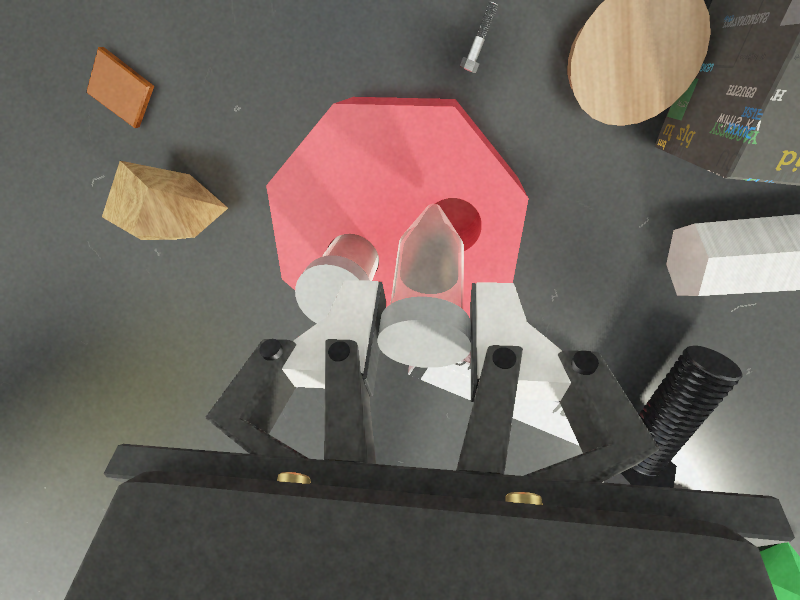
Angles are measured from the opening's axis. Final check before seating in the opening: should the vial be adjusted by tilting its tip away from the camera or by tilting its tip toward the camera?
It should be adjusted by tilting its tip 22° away from the camera.
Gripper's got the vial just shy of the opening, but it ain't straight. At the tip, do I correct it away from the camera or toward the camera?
Away
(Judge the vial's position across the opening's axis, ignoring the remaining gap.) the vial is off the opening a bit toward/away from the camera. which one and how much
toward, 6.7 mm
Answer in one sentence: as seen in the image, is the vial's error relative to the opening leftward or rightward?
Its error is leftward.
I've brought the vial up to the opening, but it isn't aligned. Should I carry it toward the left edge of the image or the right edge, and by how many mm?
The right edge, 6.1 mm
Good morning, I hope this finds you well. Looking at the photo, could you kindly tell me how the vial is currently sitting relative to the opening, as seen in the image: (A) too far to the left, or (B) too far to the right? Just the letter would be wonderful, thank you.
A
